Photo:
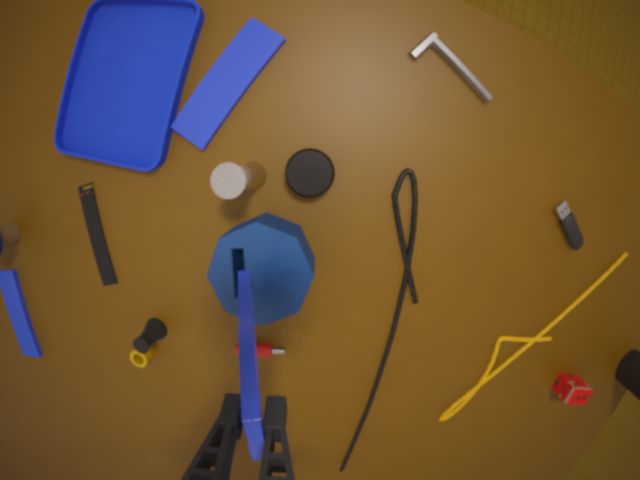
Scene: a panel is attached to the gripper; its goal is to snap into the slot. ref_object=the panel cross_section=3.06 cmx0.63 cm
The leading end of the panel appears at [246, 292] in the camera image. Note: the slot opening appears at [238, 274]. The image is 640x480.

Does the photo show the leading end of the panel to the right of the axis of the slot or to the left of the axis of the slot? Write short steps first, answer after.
Tip at [246, 292], slot at [238, 274]
Gap along the axis ≈ 15.3 mm
Pushed straight in, it lands at [251, 284]
Its miss has a component of 11.7 px to the right
Scale that way ≈ 1.58 px/mm
Offset = 11.7 / 1.58 = 7.4 mm
=> Right
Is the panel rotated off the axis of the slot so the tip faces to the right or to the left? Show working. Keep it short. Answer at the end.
Tip at [246, 292]
50 mm back along its center line: [249, 354]
If it were straight, that would be at [224, 333]
The difference has a component of 21.3 px to the right
At about 2.14 px/mm, that's 21.3 / 2.14 = 10.0 mm
Its rear end leans asin(10.0 / 50) = 12° that way, so its tip points to the left
=> Left
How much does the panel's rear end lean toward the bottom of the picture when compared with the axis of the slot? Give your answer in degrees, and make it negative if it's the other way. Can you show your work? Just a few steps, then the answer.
Tip at [246, 292]
50 mm back along its center line: [249, 354]
If it were straight, that would be at [224, 333]
The difference has a component of 23.6 px toward the bottom of the picture
At about 1.91 px/mm, that's 23.6 / 1.91 = 12.4 mm
Its rear end leans asin(12.4 / 50) = 14° that way, so its tip points toward the top of the picture
=> 14
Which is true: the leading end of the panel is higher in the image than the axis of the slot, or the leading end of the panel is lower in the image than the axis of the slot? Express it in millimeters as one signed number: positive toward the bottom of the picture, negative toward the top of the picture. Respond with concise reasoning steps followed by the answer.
Tip at [246, 292], slot at [238, 274]
Gap along the axis ≈ 15.3 mm
Pushed straight in, it lands at [251, 284]
Its miss has a component of 9.9 px toward the bottom of the picture
Scale that way ≈ 1.54 px/mm
Offset = 9.9 / 1.54 = 6.4 mm
=> 6.4
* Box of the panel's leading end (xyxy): [238, 270, 253, 314]
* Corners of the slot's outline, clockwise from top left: [231, 249], [242, 249], [246, 297], [235, 297]
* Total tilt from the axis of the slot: 18 degrees
